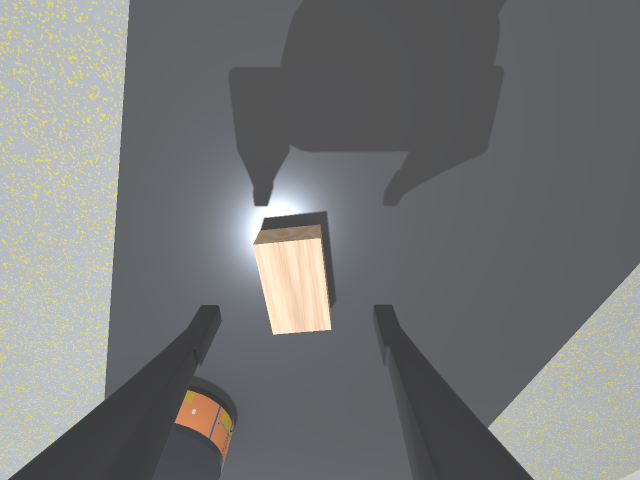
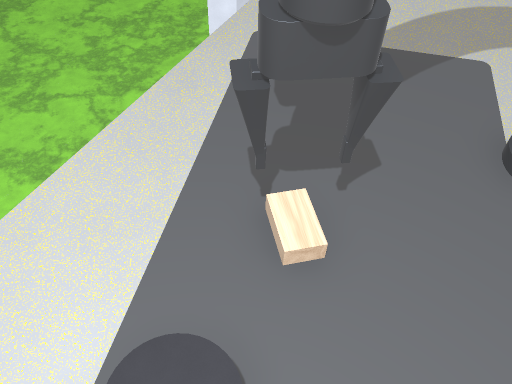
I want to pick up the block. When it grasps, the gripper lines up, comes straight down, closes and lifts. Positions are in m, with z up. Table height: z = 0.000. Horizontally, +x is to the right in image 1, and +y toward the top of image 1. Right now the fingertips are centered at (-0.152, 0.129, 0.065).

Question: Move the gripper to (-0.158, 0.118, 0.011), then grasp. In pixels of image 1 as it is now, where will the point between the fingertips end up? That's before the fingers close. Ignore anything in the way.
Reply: (294, 269)

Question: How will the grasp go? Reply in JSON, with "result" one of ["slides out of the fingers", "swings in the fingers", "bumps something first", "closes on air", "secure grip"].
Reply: {"result": "secure grip"}

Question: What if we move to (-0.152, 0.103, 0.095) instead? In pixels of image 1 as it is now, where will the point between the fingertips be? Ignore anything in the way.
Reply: (292, 430)

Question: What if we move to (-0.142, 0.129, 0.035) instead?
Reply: (322, 273)

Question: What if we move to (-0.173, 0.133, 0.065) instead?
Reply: (244, 305)

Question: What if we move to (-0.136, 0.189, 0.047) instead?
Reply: (339, 152)
